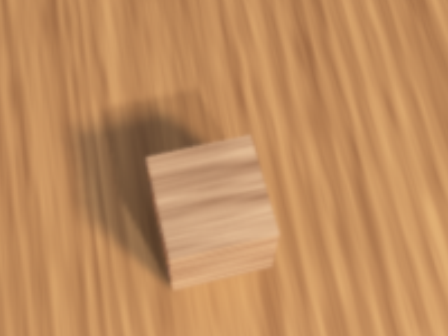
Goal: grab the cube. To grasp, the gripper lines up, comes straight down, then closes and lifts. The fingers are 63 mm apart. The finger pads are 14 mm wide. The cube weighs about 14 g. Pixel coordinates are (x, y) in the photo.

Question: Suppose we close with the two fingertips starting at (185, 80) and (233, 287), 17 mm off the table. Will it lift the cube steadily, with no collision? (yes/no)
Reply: yes
